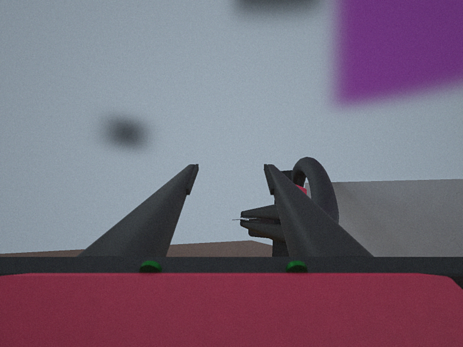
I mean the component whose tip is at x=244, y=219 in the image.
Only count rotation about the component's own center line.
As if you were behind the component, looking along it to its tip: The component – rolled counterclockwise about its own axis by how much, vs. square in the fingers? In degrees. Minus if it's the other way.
-9
